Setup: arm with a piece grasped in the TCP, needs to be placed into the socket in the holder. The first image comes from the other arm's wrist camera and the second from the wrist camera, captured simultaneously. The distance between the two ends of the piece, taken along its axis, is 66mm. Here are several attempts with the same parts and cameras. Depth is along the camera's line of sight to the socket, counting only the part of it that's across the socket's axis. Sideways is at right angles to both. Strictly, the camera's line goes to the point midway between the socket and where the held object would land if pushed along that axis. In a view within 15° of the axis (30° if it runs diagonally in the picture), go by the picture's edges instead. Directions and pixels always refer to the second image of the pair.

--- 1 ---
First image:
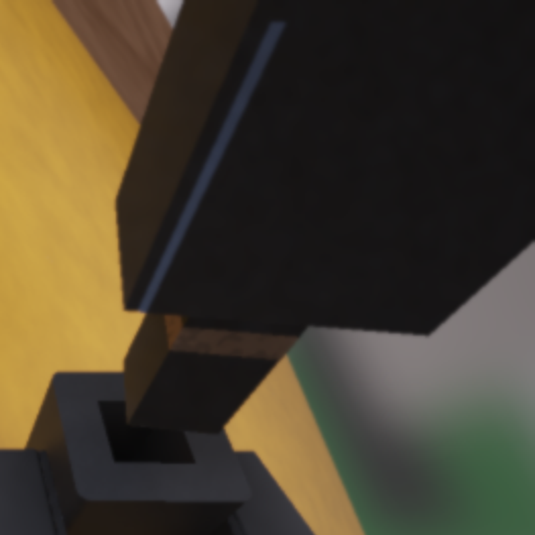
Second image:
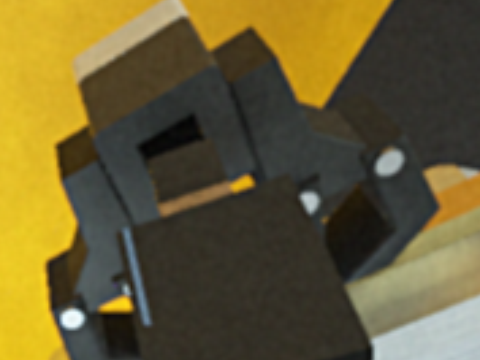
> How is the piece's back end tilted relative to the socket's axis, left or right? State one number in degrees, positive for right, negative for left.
-3
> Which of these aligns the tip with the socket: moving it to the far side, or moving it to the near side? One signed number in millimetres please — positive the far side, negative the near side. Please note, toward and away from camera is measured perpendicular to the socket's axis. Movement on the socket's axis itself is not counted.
0
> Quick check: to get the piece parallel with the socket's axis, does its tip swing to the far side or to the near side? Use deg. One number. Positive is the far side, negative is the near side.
1
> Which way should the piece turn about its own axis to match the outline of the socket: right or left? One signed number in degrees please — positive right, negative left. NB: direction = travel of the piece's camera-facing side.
-10
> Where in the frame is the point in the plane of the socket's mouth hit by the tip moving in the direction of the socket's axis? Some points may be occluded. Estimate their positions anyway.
[175, 154]

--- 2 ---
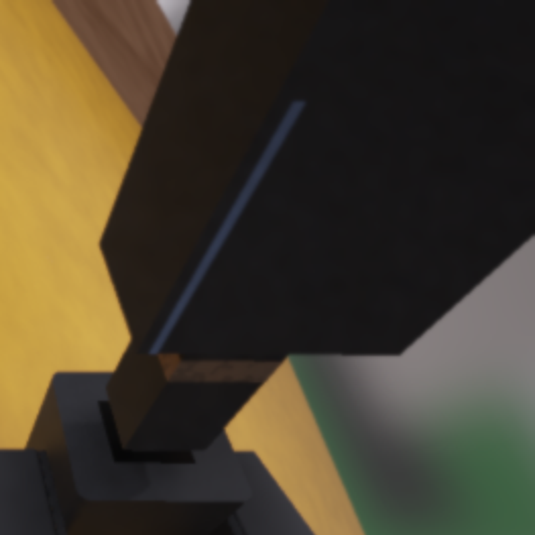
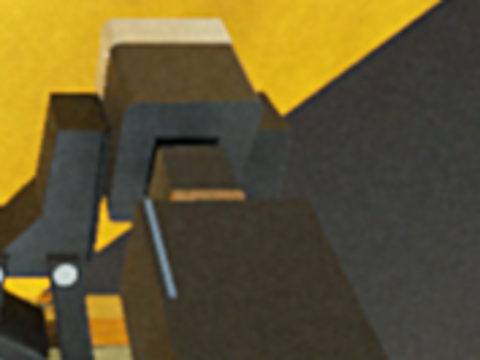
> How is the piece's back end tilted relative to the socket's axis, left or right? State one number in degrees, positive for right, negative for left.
0
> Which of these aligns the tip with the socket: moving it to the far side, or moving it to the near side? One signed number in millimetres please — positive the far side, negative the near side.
0
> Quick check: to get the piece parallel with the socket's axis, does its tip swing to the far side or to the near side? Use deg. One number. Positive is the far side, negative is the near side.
0
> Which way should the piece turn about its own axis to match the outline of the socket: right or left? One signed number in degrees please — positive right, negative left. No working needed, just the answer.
0
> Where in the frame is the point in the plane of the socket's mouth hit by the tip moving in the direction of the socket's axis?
[180, 166]
